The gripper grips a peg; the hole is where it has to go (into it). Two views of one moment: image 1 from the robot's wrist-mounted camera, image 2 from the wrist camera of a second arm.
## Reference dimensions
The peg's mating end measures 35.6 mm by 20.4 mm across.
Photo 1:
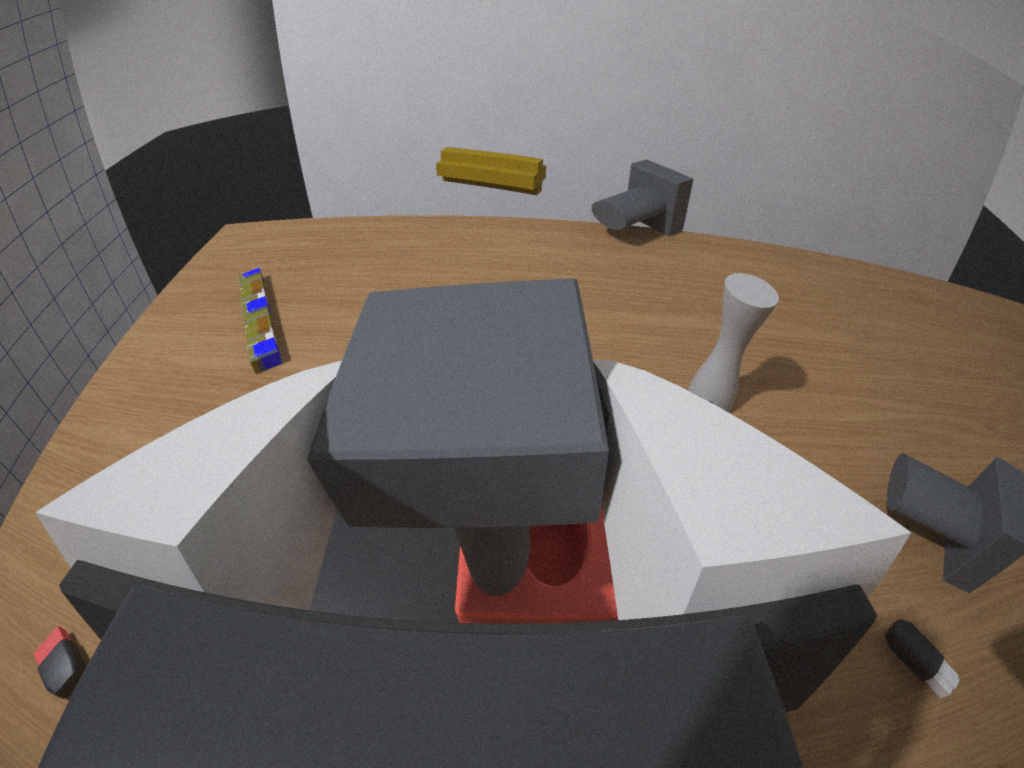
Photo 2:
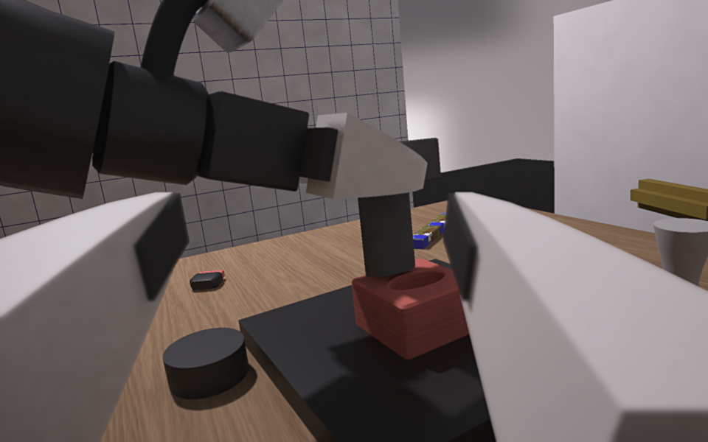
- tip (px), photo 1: (497, 544)
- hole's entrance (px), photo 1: (554, 531)
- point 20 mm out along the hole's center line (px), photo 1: (559, 501)
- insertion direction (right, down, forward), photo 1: [0.00, 0.69, 0.72]
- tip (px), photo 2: (390, 269)
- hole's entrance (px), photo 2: (416, 279)
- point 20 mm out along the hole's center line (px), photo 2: (414, 247)
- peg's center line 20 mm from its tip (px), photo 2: (387, 238)
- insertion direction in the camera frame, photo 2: [0.10, 0.97, 0.23]
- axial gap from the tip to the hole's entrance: 2.8 mm
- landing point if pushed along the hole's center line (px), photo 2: (391, 274)
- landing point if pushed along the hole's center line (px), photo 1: (497, 547)

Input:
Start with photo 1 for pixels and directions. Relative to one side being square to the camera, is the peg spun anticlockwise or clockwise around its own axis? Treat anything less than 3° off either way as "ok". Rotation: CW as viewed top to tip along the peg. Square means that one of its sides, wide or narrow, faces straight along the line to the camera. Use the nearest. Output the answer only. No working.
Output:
clockwise

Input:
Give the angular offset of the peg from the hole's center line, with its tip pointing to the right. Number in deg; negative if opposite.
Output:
4

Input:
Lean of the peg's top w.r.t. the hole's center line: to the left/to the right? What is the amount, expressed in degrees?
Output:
4° left

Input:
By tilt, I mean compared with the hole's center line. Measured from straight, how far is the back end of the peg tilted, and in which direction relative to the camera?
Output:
2°, away from the camera

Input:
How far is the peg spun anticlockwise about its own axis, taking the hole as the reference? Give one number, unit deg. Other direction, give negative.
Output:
1

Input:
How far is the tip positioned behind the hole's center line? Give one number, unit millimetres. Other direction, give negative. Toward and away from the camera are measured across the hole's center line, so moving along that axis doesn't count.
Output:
-7.0

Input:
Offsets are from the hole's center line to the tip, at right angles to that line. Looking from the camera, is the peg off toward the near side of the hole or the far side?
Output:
Near side

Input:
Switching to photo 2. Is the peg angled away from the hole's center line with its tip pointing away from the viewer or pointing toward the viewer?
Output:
toward

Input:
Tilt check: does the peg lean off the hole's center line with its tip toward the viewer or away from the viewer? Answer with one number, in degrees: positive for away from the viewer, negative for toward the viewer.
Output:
-5
